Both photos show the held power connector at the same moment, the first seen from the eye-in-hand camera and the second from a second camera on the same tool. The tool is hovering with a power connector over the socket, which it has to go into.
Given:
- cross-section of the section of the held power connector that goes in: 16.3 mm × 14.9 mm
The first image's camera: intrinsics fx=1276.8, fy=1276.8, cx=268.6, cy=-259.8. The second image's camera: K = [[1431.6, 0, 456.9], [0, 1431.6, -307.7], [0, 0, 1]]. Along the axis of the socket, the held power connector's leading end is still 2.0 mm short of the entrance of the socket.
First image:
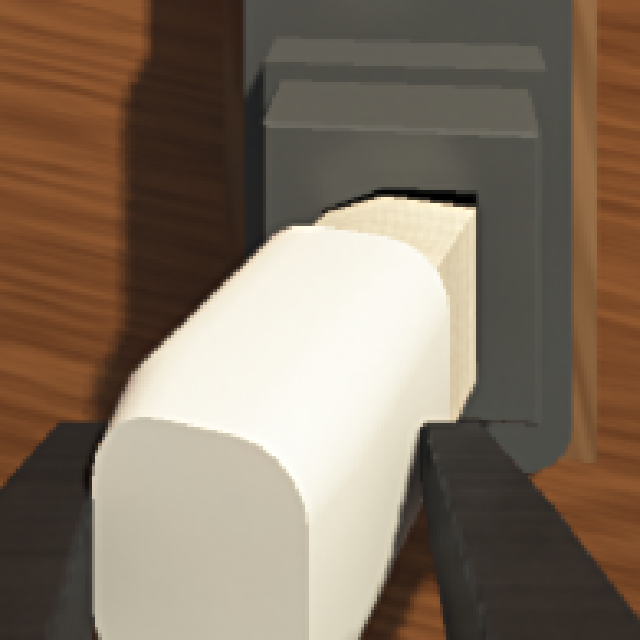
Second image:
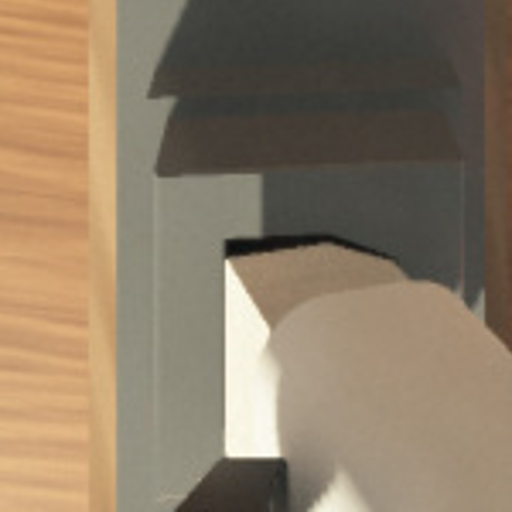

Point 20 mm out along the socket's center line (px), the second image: (318, 447)
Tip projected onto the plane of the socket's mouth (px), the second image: (309, 329)
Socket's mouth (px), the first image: (399, 273)
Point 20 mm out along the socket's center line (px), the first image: (392, 372)
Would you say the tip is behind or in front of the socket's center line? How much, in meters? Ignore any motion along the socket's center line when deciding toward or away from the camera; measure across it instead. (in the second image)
0.0000 m
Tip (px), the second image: (310, 339)
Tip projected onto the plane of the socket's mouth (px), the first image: (400, 272)
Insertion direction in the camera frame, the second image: [-0.13, 0.00, 0.99]
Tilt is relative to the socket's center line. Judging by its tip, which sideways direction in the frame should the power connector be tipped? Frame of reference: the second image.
Right
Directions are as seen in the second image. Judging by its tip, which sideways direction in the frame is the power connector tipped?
Left
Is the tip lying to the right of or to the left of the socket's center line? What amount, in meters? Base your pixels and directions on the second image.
0.0001 m left
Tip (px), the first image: (400, 281)
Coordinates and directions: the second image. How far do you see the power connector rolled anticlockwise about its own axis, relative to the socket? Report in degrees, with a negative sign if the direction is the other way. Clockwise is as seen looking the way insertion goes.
0
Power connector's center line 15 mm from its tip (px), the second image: (365, 420)
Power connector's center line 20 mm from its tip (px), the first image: (332, 376)
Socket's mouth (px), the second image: (311, 328)
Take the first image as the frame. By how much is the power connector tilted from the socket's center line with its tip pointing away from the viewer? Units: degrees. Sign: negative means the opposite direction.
-1
